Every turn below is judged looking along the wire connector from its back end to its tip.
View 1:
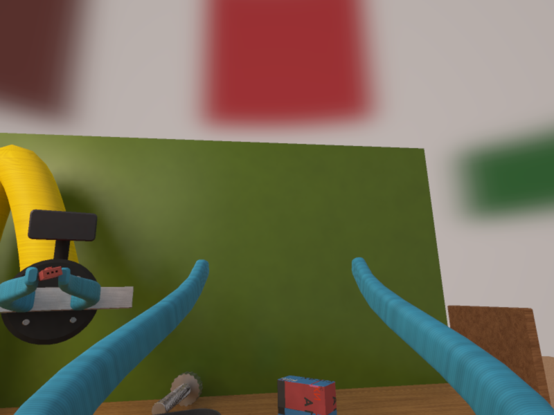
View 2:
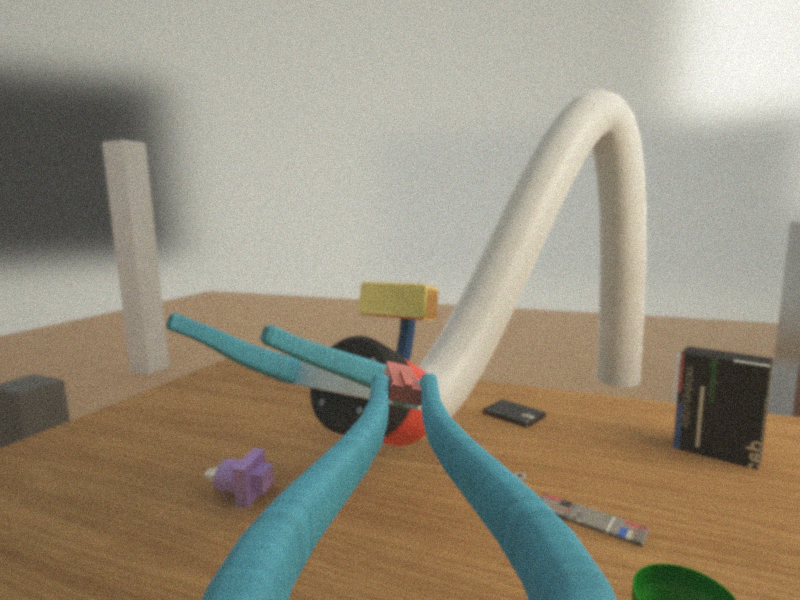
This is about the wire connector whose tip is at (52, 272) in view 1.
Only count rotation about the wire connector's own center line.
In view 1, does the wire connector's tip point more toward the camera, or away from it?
Toward
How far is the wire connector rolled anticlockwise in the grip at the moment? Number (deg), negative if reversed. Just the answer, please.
-16
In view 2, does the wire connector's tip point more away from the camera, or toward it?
Away
